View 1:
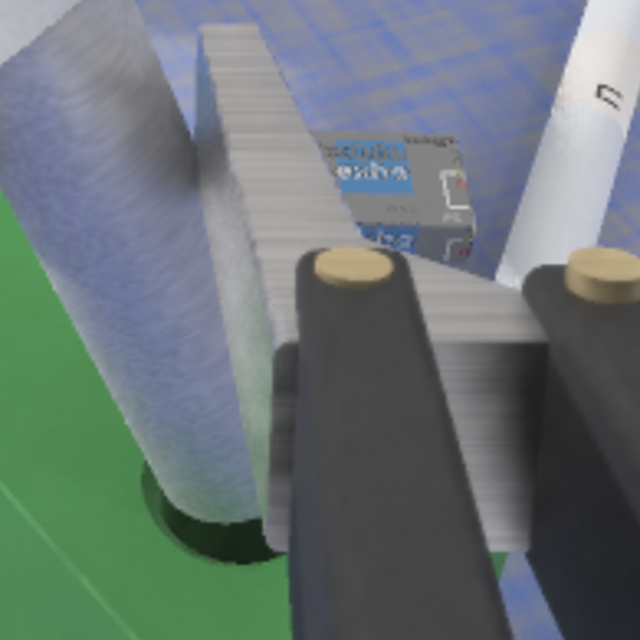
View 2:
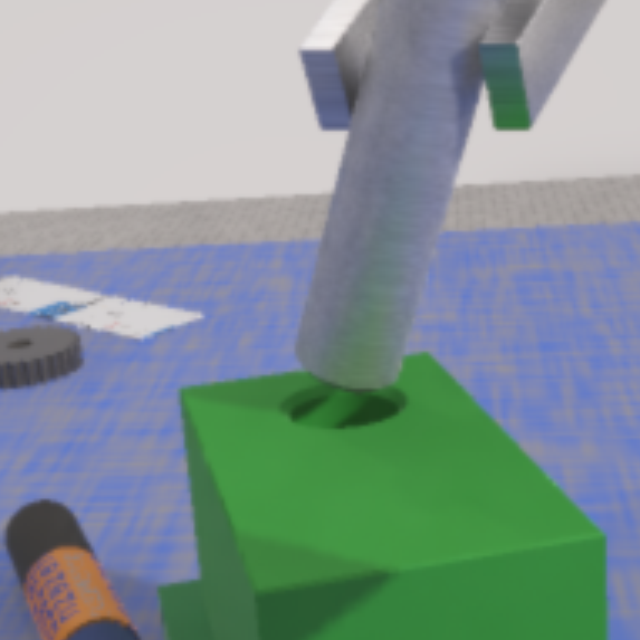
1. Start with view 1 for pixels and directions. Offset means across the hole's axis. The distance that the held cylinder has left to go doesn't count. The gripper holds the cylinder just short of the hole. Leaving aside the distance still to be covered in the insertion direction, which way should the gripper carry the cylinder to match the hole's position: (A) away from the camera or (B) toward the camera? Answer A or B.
A

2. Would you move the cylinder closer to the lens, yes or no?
No

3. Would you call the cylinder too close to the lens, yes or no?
Yes

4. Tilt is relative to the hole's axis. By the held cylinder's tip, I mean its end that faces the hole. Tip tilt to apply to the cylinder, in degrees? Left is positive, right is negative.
+20°

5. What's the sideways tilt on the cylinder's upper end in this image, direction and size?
Left, 20°

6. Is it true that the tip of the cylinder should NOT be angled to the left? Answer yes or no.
no
